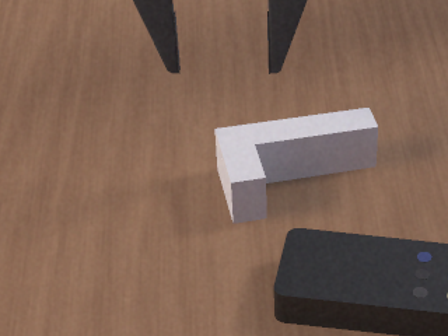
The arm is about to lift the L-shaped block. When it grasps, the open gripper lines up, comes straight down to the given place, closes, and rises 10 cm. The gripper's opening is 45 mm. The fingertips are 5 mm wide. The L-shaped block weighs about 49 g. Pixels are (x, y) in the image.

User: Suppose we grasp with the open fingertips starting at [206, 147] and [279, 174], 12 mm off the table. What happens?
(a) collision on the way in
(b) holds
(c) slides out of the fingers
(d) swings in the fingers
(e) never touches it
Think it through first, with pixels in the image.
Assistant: Way in: clear.
The fingers overlap it by 16 mm from their tips.
Width at the pads: 28 mm
Once gripped, the pads press on it about 20° from head-on.
Weight: about 49 g
Center of mass: [284, 156], 24 mm horizontally from the middle of where it's gripped
The pads can hold that.
Answer: b
